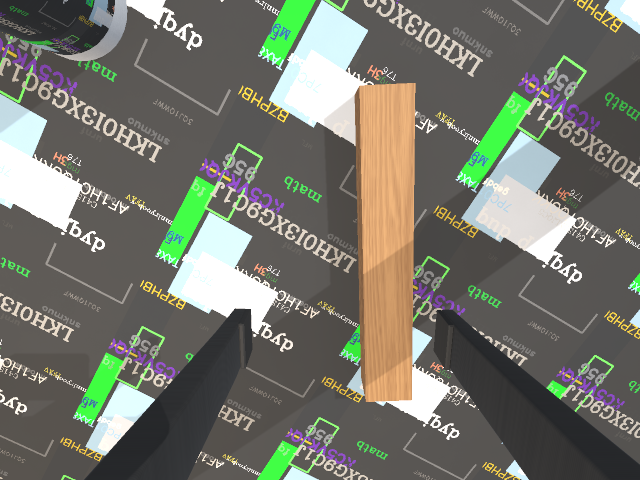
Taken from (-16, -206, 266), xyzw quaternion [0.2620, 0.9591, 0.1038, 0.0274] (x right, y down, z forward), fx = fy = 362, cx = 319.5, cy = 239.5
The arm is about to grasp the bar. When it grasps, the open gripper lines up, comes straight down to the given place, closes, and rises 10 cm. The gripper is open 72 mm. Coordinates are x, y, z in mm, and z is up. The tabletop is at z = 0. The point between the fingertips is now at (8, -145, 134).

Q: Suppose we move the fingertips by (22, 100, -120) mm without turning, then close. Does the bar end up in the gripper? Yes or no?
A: Yes

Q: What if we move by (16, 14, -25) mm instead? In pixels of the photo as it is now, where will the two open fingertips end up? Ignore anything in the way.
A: (249, 344) and (401, 345)
